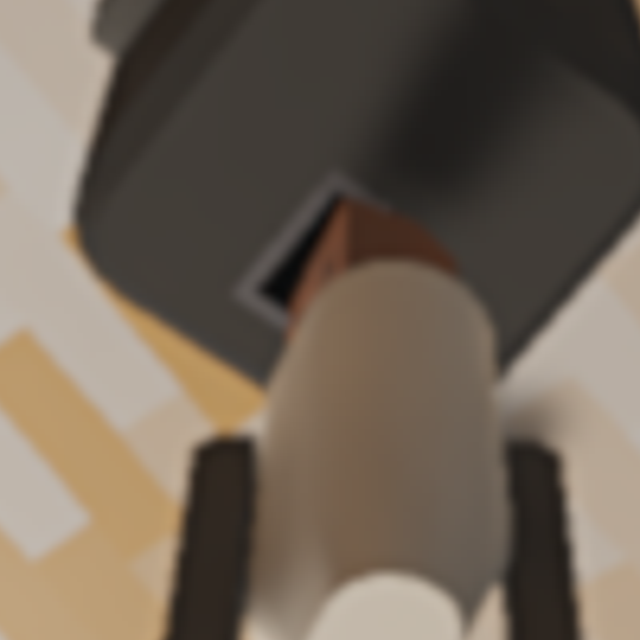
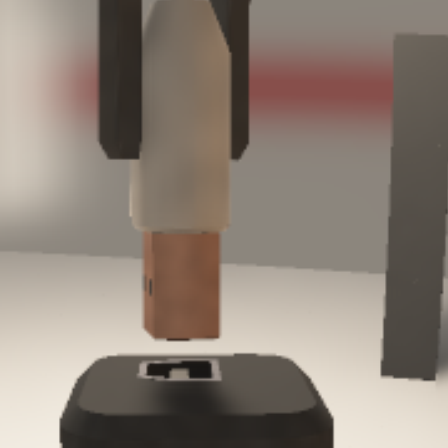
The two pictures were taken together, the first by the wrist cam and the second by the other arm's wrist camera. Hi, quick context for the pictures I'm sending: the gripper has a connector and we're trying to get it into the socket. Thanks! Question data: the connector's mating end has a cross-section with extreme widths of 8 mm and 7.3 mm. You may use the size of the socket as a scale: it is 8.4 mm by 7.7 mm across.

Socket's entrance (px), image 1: [346, 276]
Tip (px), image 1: [377, 274]
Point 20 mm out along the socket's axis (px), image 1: [341, 447]
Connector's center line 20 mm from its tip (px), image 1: [377, 454]
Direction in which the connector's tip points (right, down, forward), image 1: [0.00, -0.34, 0.94]
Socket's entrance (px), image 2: [179, 370]
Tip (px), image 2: [179, 333]
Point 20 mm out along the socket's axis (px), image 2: [178, 200]
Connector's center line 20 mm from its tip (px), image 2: [179, 156]
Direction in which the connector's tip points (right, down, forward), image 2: [0.00, 0.98, 0.19]
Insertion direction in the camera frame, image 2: [0.00, 0.98, 0.19]
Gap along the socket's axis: 5.0 mm
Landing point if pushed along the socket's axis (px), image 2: [179, 376]
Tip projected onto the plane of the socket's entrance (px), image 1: [377, 237]
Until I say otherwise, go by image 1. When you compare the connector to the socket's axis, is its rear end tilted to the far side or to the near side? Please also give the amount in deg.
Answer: 0.0°
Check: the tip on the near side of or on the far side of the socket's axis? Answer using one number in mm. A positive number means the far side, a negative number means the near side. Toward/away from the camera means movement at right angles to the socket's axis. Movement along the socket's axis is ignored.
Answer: -2.6
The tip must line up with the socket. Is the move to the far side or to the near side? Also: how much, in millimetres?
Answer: 2.6 mm to the far side
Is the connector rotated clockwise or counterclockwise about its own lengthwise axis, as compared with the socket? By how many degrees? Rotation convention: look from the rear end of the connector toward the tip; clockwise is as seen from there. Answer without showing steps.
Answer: 12.7° counterclockwise
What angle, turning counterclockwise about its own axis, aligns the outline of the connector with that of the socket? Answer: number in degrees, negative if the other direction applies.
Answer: -12.7
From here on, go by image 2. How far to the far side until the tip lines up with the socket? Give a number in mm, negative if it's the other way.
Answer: +3.2
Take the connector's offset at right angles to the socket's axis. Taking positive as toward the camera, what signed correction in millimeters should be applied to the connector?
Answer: -3.2 mm
